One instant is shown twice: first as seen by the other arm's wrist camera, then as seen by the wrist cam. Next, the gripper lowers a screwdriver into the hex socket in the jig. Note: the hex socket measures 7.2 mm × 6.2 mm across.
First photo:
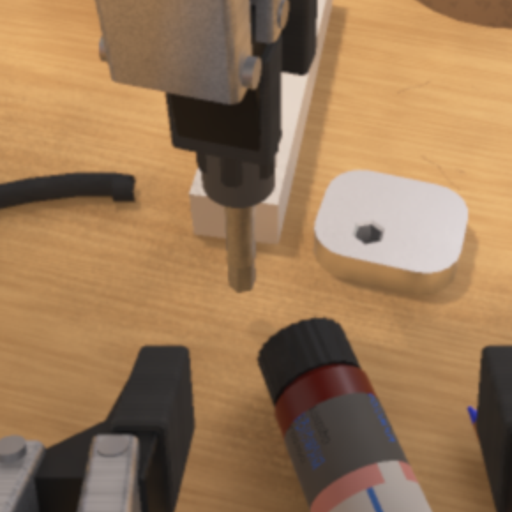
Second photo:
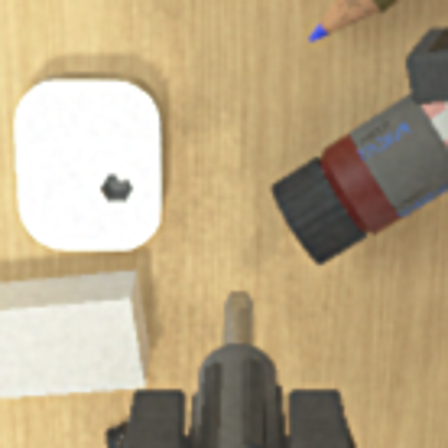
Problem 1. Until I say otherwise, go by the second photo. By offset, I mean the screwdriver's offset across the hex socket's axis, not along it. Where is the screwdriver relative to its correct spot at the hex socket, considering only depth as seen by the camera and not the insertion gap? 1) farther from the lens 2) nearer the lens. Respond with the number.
1
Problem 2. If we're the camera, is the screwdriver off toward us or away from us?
away from us
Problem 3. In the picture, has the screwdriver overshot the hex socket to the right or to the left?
It has overshot to the right.
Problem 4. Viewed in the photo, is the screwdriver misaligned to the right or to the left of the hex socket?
Right
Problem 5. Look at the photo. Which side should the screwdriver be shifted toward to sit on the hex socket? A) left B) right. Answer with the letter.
A
